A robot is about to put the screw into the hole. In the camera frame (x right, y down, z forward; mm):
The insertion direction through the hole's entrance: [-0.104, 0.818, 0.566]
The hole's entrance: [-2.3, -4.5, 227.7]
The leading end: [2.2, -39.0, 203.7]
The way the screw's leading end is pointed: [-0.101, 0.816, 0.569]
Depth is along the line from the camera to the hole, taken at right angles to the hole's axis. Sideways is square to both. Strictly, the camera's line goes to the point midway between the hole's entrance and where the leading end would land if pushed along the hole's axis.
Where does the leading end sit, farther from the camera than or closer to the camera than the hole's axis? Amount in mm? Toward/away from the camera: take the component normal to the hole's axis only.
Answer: 0 mm

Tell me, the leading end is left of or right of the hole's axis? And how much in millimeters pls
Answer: 0 mm

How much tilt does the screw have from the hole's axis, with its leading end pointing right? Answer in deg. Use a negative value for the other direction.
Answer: 0
